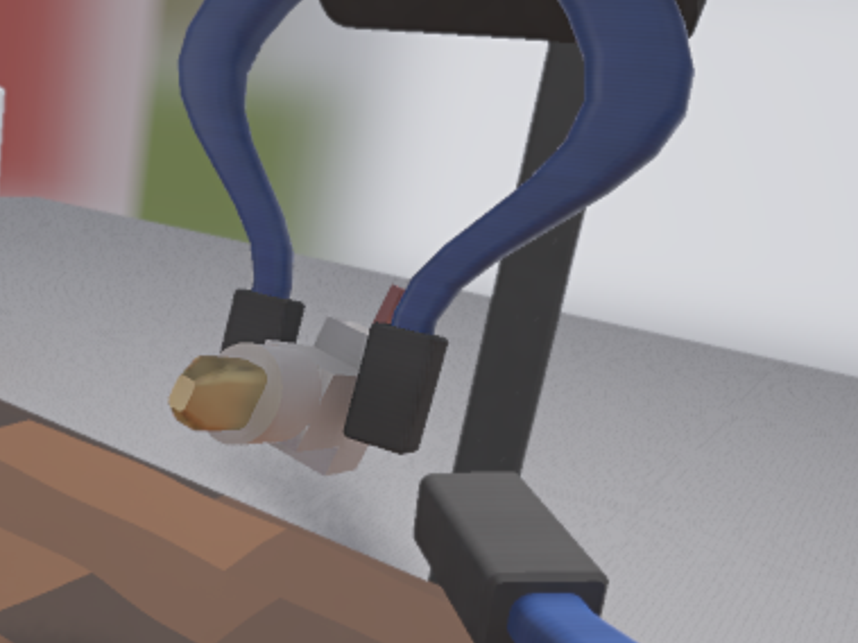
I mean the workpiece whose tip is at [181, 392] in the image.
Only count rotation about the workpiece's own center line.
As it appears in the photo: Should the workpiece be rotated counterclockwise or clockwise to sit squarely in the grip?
counterclockwise

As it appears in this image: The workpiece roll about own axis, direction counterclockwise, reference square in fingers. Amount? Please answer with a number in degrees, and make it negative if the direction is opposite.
-11
